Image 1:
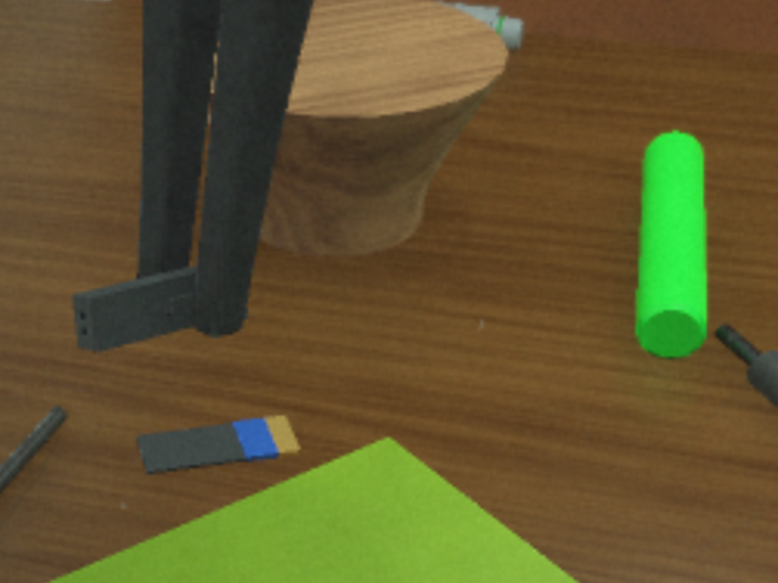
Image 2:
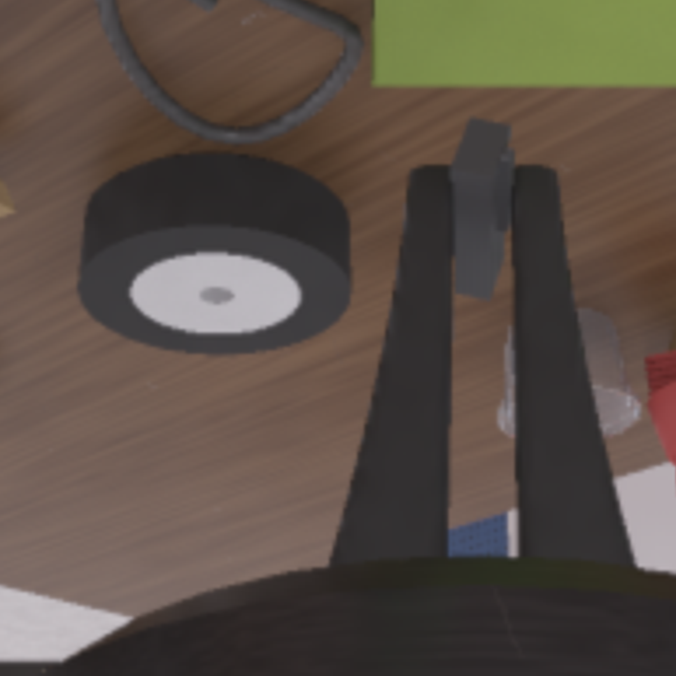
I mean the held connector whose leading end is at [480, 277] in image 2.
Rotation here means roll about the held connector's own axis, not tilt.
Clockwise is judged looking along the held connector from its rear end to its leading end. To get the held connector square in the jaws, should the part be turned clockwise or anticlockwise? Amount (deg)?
Anticlockwise, 15 deg
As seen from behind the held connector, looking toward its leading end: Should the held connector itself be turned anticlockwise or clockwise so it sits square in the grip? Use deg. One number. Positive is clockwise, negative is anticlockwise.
-15
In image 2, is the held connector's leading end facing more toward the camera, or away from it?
Away
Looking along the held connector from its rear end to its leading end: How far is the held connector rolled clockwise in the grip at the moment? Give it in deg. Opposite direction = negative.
15
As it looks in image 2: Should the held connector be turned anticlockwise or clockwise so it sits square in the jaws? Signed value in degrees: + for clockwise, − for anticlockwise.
-15
